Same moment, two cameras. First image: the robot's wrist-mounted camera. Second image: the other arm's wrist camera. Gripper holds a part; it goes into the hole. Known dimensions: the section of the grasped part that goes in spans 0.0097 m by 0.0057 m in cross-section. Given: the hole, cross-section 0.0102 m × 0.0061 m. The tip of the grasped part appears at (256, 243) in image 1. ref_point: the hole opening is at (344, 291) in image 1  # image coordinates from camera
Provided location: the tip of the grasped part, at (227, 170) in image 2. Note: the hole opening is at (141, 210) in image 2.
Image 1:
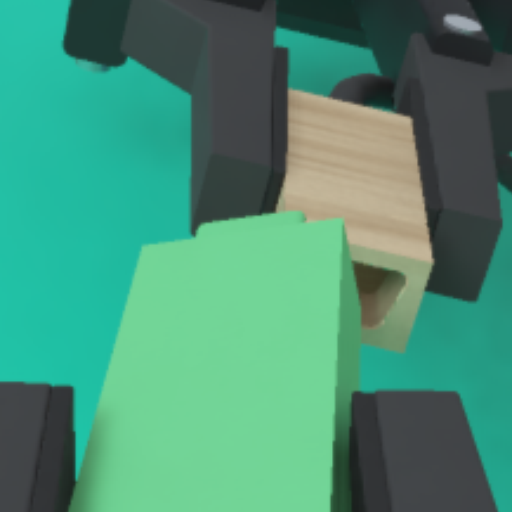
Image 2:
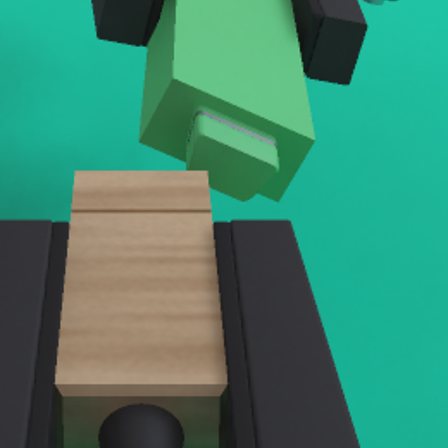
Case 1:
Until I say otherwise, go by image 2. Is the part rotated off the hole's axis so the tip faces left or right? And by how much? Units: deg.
2.5 degrees left
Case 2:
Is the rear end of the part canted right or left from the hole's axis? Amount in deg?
2.5 degrees right
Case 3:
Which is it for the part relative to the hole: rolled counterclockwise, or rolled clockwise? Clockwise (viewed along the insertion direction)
Counterclockwise
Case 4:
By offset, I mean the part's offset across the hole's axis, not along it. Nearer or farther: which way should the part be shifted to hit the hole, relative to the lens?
Farther
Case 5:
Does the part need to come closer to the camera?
No.
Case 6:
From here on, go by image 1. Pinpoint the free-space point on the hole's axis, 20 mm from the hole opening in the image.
(351, 414)
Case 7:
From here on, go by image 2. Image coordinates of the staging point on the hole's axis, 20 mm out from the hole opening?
(141, 120)
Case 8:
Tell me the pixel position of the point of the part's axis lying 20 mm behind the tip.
(224, 85)
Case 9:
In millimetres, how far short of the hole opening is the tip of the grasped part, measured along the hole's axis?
2.0 mm
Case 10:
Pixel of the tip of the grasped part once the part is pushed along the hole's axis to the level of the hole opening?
(229, 180)
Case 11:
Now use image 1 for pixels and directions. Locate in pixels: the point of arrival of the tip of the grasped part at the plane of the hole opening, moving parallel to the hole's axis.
(257, 233)
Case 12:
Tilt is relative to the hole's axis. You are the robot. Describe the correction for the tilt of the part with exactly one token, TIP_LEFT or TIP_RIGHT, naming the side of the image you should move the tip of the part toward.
TIP_LEFT
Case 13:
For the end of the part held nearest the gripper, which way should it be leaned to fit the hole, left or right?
right
